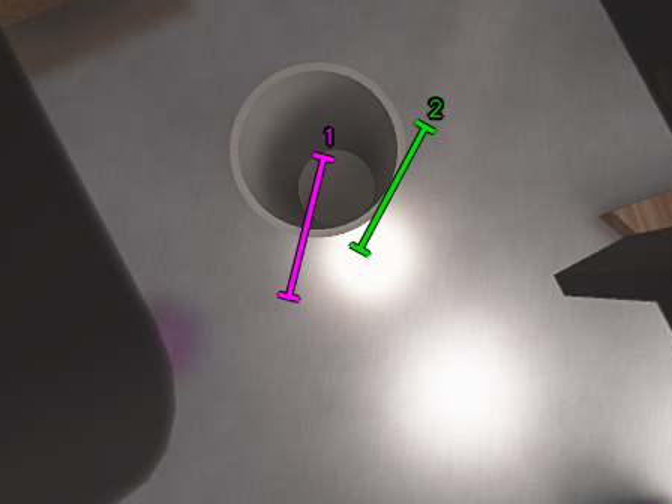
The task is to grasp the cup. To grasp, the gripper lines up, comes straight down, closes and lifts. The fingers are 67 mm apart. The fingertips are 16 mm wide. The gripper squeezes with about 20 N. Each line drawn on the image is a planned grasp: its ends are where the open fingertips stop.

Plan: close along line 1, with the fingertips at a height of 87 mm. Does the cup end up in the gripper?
Yes.
